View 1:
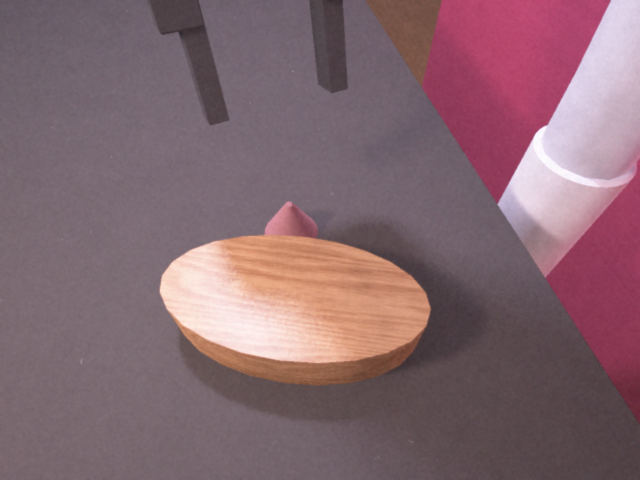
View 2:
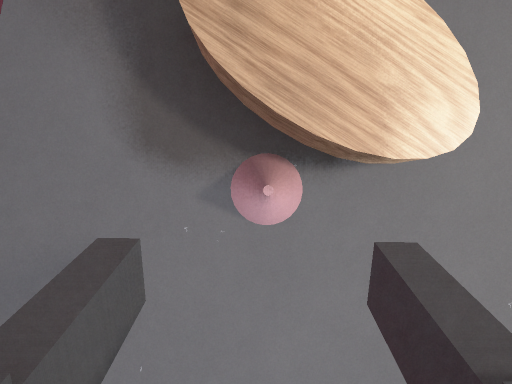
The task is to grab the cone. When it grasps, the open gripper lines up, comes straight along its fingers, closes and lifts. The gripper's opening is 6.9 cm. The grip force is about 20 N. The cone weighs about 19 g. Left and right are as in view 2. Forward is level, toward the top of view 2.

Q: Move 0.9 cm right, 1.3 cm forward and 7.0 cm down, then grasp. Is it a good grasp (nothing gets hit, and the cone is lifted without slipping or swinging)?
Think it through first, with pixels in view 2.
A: Open fingertips: (206, 209) and (341, 211)
Their height above the table: 3.9 cm
Way in: clear.
Between the pads: nothing. They close 0.6 cm short of it.
Answer: No

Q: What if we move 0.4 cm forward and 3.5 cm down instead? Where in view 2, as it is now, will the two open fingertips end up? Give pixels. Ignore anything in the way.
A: (172, 238) and (341, 241)

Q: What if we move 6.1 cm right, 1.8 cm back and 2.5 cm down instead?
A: (327, 298) and (509, 301)

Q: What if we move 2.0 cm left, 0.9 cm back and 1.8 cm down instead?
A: (104, 282) and (296, 284)

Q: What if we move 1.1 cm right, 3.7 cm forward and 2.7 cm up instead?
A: (150, 135) and (458, 139)
